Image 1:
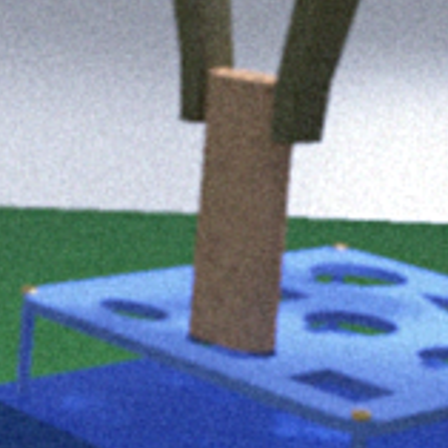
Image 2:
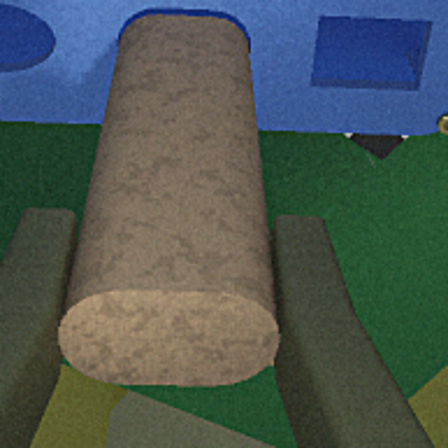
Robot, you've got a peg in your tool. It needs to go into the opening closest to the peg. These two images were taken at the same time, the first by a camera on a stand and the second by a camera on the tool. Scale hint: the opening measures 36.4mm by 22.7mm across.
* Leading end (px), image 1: [231, 338]
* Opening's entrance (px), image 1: [231, 344]
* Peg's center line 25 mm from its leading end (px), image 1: [237, 269]
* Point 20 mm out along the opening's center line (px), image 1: [236, 289]
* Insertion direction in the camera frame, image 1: [-0.08, 0.99, 0.11]
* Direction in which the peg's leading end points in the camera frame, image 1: [-0.08, 0.99, 0.11]
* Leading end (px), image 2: [184, 51]
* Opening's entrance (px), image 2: [184, 46]
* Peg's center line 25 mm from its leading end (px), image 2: [181, 102]
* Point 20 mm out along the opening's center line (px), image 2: [182, 85]
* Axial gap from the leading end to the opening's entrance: 2.4 mm
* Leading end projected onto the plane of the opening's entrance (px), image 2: [184, 47]
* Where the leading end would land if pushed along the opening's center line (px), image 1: [230, 345]
